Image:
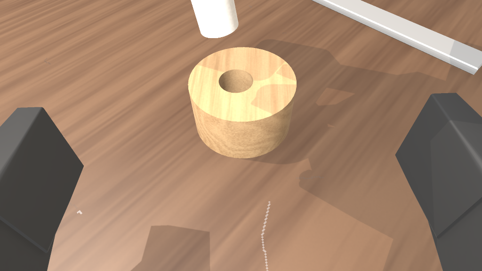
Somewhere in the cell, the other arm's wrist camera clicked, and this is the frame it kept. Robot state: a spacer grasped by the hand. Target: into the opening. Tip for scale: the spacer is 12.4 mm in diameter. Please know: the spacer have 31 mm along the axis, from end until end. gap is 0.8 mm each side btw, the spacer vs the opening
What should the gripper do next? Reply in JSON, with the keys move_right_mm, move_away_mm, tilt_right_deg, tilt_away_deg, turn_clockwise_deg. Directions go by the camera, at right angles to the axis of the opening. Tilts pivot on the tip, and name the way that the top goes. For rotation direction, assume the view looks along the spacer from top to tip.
{"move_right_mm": 4.7, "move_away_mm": 5.7, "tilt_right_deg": 9, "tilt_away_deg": -4, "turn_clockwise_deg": 0}
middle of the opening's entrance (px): (235, 80)
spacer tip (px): (219, 27)
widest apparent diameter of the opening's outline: 34 px
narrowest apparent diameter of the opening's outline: 23 px
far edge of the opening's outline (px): (235, 69)
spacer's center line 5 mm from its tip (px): (215, 12)
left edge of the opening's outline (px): (218, 81)
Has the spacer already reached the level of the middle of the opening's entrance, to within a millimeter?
no
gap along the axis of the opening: 28.1 mm
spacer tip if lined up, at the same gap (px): (233, 16)
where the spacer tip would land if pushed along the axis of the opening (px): (224, 91)
